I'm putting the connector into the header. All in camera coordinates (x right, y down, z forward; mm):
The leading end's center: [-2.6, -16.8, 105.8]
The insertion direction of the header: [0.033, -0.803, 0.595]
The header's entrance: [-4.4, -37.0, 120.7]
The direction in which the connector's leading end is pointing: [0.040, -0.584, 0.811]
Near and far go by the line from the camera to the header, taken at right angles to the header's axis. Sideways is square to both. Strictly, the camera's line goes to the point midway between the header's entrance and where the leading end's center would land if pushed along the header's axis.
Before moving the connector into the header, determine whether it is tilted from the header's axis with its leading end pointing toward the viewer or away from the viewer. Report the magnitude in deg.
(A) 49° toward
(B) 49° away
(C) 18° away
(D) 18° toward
C
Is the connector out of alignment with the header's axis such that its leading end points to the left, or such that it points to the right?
Right
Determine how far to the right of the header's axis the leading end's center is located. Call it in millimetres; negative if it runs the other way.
+2.5
